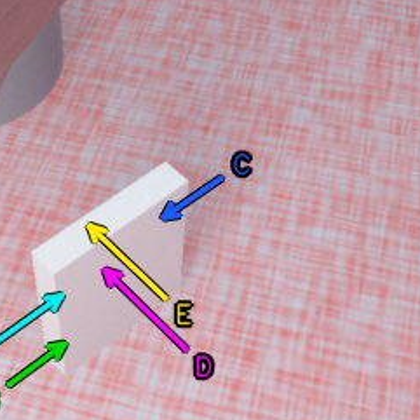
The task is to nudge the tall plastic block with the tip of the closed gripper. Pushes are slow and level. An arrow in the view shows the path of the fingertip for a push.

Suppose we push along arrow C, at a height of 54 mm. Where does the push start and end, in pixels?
From [221, 178] to [163, 217]

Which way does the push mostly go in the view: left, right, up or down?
left

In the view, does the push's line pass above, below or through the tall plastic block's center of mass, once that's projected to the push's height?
Through it

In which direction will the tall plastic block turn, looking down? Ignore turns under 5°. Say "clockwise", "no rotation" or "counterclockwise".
no rotation
